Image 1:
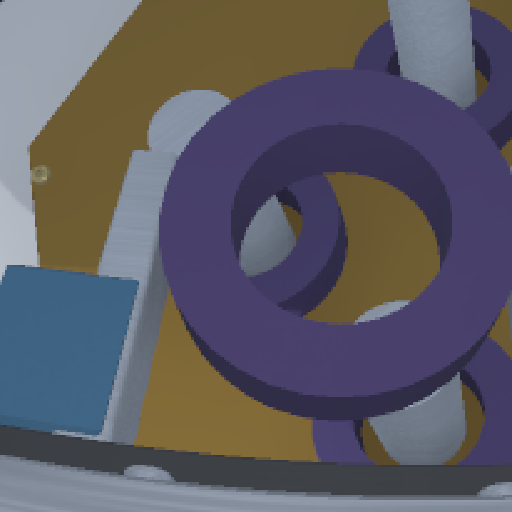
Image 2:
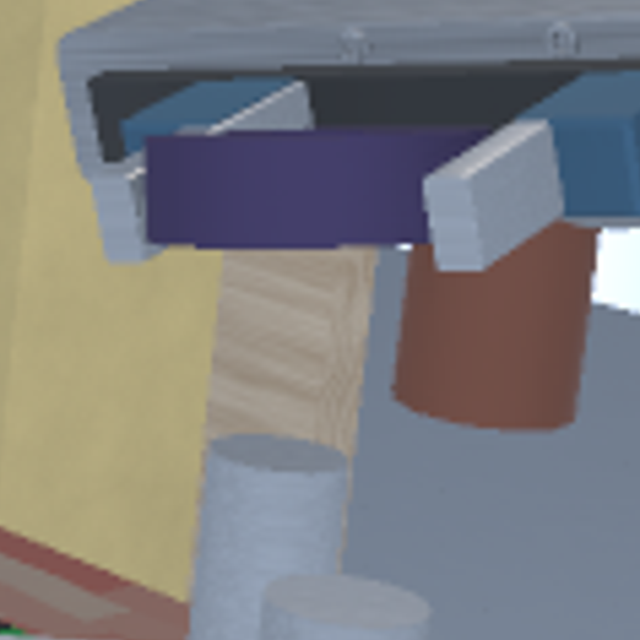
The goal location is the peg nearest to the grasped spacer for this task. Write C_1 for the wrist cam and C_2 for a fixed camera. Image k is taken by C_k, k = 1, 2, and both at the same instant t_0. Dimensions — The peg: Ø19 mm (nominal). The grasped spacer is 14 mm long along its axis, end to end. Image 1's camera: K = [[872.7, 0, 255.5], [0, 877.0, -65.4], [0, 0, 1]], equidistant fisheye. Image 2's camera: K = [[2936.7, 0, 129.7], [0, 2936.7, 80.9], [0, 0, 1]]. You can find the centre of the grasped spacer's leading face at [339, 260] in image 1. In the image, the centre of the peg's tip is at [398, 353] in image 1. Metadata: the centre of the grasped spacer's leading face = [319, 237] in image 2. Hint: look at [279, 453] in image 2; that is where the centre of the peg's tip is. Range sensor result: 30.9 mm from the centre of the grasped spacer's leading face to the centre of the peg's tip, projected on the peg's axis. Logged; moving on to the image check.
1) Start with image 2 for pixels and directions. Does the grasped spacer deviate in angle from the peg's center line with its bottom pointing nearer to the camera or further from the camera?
nearer
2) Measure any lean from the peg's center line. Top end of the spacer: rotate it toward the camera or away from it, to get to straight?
Toward
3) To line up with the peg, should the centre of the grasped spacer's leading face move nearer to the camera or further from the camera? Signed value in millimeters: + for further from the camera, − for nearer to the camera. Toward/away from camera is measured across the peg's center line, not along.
6.1
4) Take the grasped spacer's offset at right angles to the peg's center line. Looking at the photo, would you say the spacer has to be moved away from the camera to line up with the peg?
Yes
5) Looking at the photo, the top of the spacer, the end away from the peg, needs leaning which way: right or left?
right
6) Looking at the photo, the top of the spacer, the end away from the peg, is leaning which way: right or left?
left
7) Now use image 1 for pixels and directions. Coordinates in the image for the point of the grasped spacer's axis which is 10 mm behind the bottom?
[341, 230]
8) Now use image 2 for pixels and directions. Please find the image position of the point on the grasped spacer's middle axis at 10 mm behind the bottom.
[317, 160]
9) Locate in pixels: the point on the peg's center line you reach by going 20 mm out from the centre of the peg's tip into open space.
[295, 307]
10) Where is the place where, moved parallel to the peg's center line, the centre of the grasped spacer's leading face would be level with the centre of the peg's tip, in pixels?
[293, 466]
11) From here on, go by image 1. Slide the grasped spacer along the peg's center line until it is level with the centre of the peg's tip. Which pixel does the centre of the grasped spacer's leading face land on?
[368, 332]
